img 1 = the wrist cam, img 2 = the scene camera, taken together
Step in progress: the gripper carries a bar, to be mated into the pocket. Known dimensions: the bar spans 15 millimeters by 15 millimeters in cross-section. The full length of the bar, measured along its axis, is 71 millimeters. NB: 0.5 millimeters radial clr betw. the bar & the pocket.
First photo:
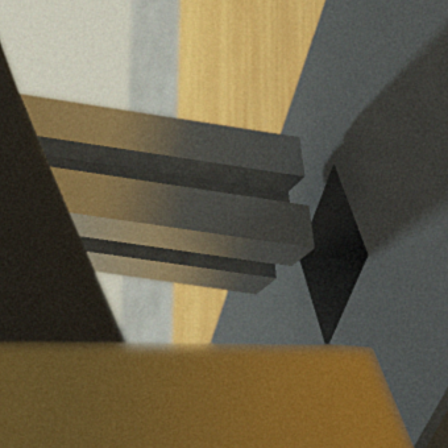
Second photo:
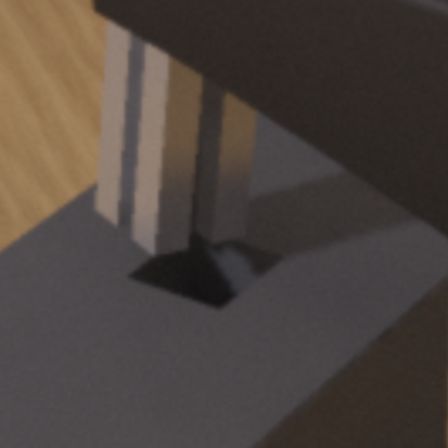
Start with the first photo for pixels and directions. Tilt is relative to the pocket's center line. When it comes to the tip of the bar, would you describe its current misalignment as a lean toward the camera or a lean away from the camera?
Away
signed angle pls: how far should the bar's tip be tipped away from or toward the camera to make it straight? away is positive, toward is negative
-8°
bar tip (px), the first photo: (277, 217)
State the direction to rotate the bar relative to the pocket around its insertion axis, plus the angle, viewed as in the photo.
counterclockwise, 21°
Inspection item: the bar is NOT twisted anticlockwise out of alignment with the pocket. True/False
True
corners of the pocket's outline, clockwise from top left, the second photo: (125, 277), (192, 226), (285, 257), (220, 310)
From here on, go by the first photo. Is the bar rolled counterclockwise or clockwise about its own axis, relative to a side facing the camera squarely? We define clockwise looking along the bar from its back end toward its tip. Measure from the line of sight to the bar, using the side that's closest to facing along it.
counterclockwise
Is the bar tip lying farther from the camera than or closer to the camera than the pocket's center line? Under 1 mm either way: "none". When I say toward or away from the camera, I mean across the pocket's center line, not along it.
farther
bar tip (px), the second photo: (170, 222)
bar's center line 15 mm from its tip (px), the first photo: (163, 200)
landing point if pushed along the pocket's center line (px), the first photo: (319, 220)
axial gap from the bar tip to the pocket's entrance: 5.2 mm
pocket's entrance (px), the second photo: (206, 267)
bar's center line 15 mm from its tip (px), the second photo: (178, 125)
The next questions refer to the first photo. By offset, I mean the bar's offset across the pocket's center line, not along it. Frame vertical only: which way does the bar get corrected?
Toward the bottom
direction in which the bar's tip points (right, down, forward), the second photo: [-0.15, 0.81, 0.57]
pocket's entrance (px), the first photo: (330, 255)
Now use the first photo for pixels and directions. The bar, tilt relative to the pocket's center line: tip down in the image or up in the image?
down
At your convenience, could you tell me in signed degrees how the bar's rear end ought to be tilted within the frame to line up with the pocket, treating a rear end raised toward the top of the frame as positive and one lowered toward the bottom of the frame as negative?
-3°
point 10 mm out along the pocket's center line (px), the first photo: (247, 248)
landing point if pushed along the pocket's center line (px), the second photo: (172, 254)
